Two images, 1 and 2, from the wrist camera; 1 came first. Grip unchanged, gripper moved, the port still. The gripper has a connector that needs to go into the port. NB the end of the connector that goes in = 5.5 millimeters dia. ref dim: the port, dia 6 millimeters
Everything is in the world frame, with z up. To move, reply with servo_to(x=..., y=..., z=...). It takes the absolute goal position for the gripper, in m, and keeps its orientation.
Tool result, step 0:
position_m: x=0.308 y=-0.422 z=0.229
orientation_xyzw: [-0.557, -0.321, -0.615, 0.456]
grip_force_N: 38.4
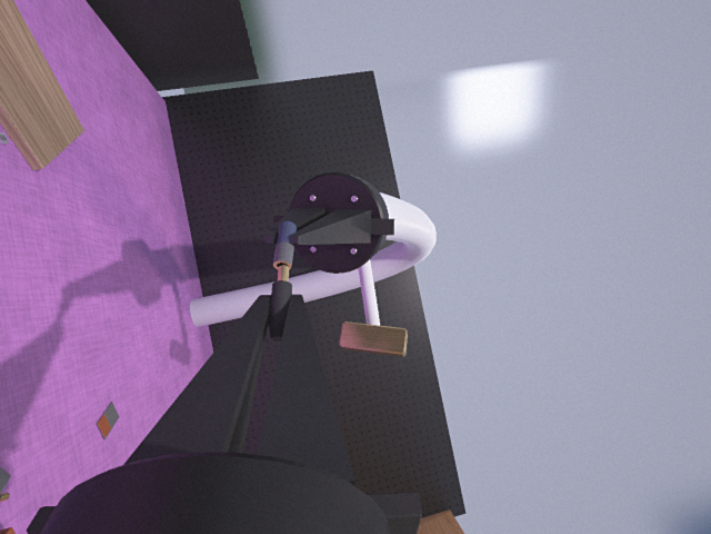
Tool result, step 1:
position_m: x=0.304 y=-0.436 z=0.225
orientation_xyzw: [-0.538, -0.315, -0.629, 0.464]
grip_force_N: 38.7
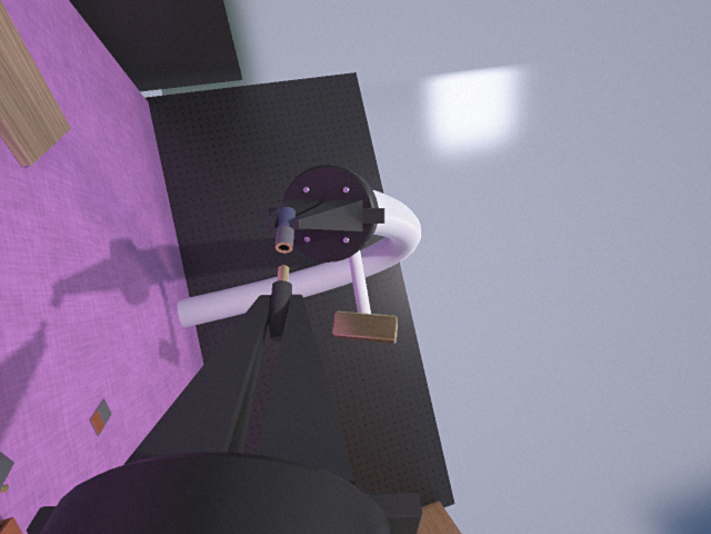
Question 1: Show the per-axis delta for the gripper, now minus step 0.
x=-0.004 y=-0.014 z=-0.004

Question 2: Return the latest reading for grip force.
38.7 N
